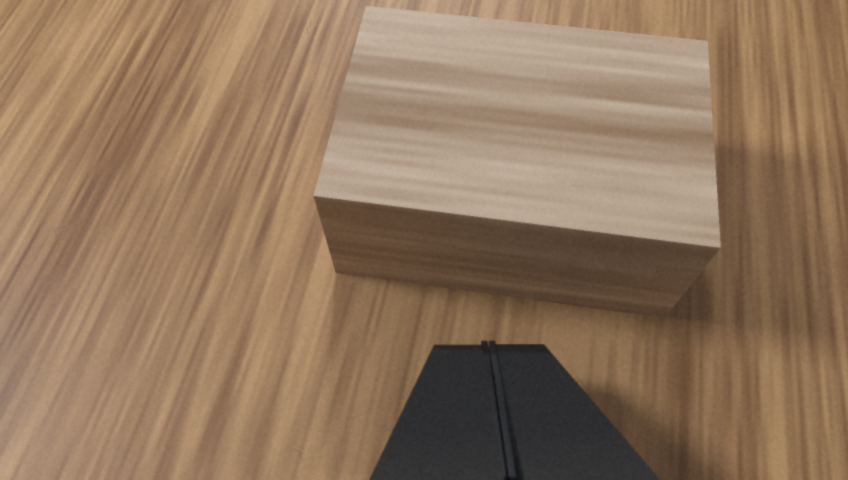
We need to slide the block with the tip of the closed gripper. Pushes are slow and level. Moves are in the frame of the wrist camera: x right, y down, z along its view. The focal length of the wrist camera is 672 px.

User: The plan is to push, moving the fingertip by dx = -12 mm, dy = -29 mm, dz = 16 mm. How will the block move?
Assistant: It slides, and turns clockwise by about 20° (seen from above).

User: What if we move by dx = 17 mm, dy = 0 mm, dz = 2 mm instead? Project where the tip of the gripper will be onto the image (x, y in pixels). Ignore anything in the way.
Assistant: (581, 360)
